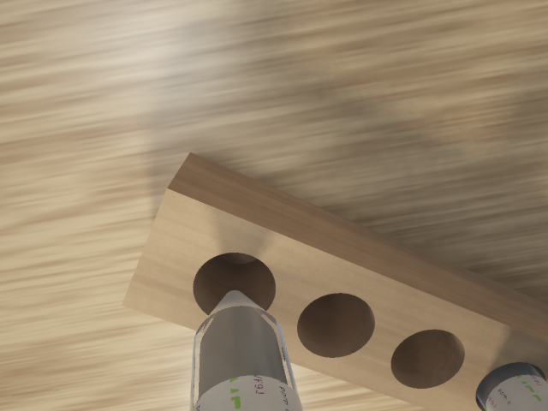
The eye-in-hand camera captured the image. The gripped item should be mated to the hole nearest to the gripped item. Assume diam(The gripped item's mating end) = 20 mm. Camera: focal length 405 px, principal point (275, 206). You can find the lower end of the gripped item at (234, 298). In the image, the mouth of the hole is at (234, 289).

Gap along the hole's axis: 4.3 mm
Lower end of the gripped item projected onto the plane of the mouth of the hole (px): (235, 289)
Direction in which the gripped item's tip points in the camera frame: [-0.15, -0.36, 0.92]
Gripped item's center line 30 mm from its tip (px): (243, 385)
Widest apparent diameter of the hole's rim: 83 px
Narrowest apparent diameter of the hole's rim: 71 px
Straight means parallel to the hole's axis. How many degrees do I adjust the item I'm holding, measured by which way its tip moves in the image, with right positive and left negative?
6.1°
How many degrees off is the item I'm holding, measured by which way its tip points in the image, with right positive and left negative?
-6.1°
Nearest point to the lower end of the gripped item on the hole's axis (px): (233, 298)
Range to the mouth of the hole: 11.4 cm
